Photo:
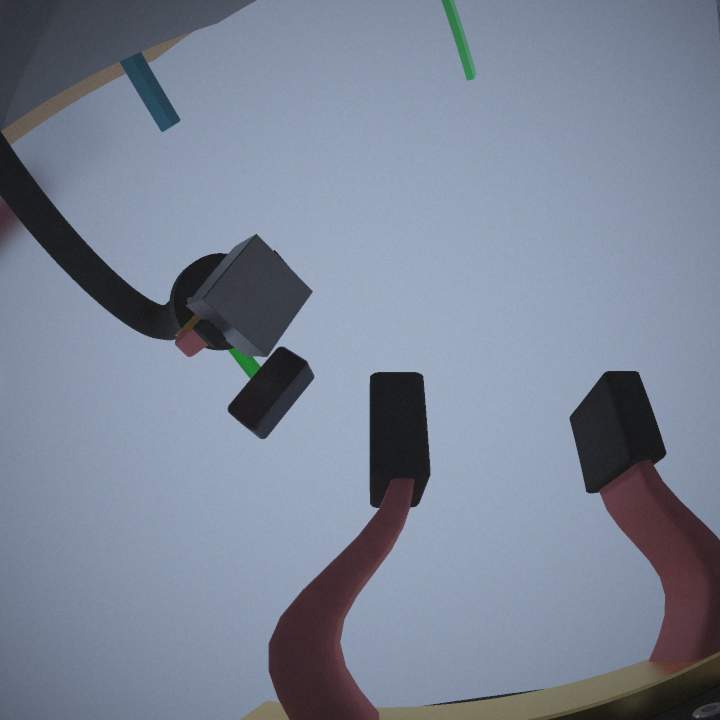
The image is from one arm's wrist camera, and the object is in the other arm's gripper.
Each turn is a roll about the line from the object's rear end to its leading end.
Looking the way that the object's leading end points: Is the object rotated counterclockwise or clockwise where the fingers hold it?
Clockwise
